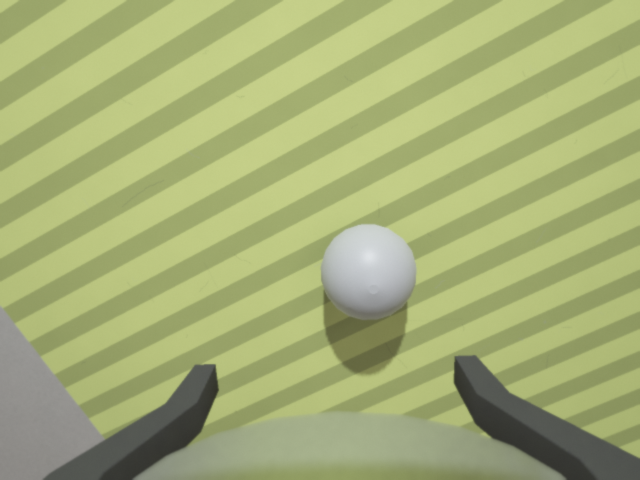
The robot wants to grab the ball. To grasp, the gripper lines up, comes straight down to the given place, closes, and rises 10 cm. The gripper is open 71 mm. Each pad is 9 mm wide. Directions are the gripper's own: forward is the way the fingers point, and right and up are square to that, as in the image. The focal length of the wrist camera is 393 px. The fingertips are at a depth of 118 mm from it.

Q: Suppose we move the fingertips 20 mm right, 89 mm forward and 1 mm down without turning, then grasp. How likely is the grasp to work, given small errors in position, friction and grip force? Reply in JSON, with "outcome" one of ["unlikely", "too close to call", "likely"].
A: {"outcome": "too close to call"}
